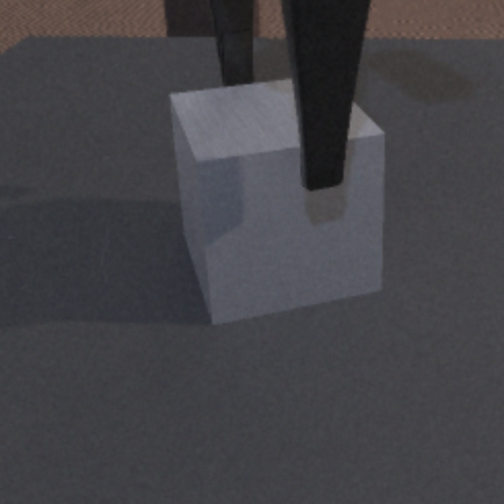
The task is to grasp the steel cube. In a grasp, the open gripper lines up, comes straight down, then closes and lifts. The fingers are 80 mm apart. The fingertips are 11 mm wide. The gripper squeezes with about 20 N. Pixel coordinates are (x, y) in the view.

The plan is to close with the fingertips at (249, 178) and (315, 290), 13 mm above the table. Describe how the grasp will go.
It's held firmly, and lifts cleanly.
